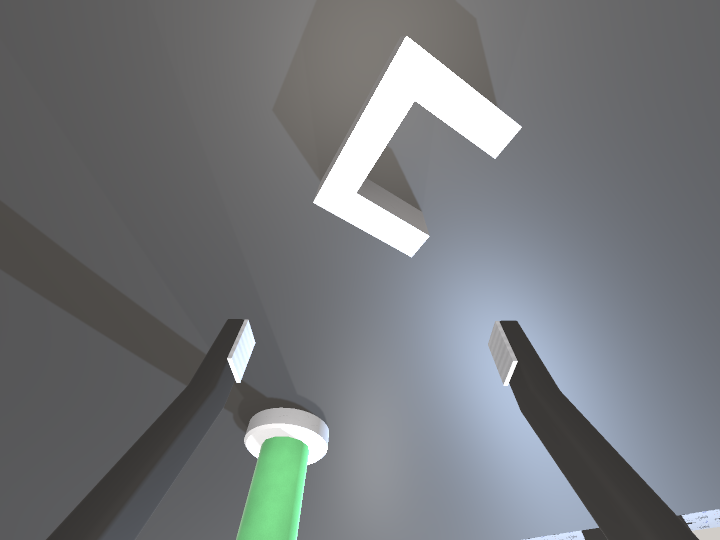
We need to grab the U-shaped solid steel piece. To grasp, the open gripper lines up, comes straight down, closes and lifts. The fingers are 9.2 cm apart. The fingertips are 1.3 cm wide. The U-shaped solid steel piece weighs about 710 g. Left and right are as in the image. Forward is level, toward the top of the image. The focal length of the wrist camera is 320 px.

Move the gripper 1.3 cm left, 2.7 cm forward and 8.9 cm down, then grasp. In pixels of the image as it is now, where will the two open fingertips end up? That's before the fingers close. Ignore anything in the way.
(267, 182) and (430, 180)

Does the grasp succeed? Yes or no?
Yes

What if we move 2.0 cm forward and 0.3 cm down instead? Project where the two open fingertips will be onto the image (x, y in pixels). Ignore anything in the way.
(244, 286) and (501, 286)

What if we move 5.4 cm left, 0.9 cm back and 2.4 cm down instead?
(156, 305) and (351, 306)

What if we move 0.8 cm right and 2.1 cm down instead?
(283, 296) and (494, 297)

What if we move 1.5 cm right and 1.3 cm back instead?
(294, 353) and (520, 355)
